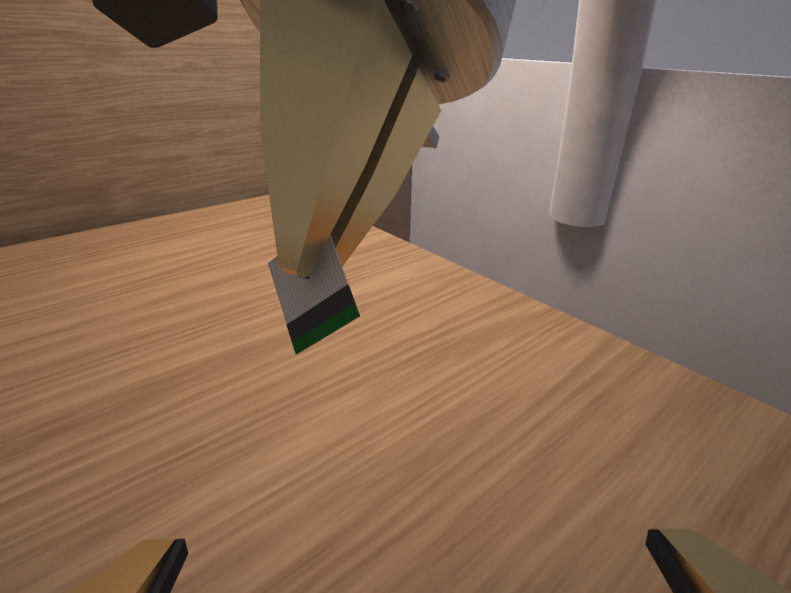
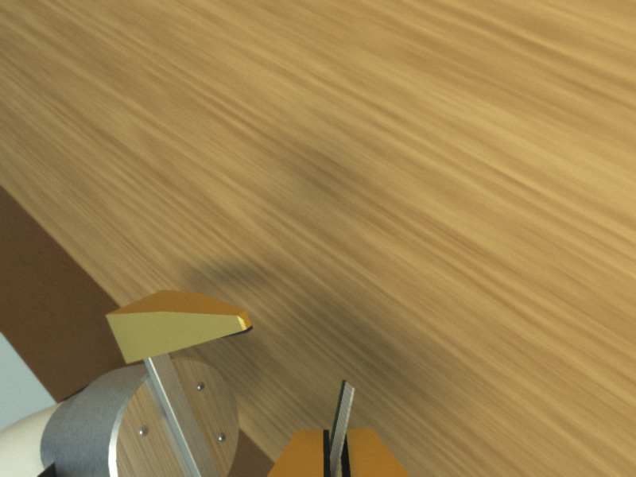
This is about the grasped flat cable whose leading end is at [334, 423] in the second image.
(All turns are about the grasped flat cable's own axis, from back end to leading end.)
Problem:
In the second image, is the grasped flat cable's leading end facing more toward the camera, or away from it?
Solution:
away
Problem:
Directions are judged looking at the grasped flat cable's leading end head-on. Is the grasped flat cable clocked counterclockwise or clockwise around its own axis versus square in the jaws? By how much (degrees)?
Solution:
14.8° counterclockwise
